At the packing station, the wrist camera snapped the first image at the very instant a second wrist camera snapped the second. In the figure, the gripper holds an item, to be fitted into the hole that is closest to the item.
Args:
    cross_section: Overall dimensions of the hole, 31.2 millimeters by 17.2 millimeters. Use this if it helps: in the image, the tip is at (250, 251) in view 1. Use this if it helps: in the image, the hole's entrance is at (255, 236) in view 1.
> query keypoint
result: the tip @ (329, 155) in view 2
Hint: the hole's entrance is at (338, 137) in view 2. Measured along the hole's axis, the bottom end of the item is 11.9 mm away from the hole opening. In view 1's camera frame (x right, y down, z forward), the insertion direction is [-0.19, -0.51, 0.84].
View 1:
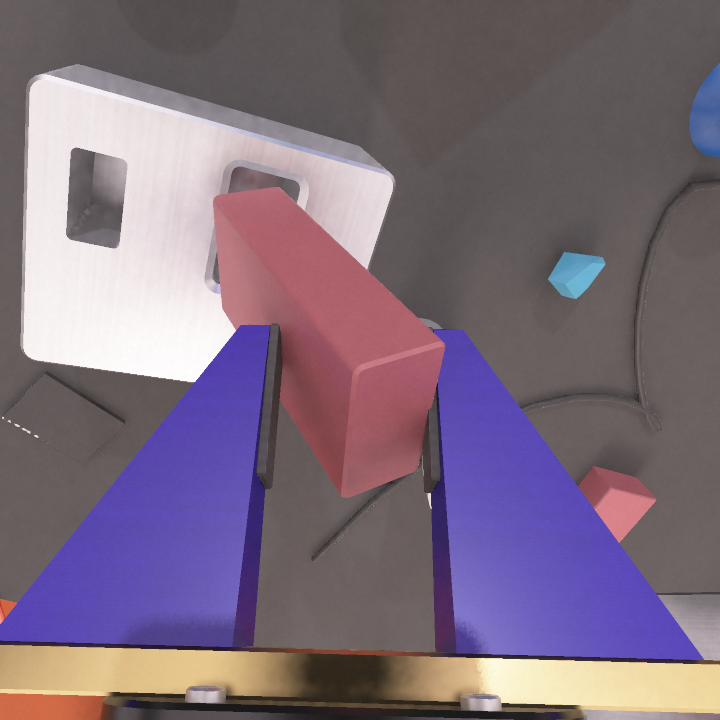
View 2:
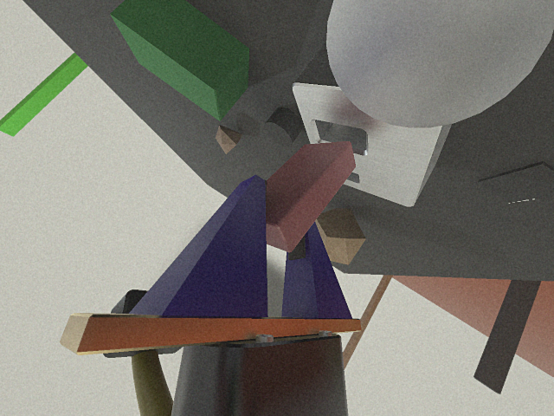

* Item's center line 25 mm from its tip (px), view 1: (293, 305)
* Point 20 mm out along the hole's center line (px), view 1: (260, 264)
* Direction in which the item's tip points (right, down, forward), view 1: [-0.47, -0.59, 0.66]
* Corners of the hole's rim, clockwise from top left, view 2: (312, 121), (364, 132), (364, 153), (318, 141)
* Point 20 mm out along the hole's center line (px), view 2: (320, 164)
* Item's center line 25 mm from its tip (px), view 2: (306, 180)
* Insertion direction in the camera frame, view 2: [0.55, -0.81, 0.19]
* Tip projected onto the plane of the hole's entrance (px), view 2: (339, 139)
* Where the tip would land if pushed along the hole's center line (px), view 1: (248, 235)
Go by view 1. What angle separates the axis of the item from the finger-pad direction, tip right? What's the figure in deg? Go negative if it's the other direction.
-30
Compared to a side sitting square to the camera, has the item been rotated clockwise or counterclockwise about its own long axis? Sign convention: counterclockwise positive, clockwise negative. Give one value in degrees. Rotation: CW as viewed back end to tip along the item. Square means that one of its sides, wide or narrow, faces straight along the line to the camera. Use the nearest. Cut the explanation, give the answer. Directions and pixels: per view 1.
-32
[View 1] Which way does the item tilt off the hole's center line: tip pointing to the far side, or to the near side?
Near side
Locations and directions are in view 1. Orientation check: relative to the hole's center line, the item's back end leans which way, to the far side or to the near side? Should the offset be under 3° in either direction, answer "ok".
Far side
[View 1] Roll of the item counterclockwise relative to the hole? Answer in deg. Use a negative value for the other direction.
16
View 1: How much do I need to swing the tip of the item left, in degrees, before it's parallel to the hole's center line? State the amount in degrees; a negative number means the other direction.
-17
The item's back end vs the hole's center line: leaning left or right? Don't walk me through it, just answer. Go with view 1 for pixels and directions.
Right
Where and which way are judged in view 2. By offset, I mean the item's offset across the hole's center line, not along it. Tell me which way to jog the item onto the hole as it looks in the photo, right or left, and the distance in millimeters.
Left, 1 millimeter
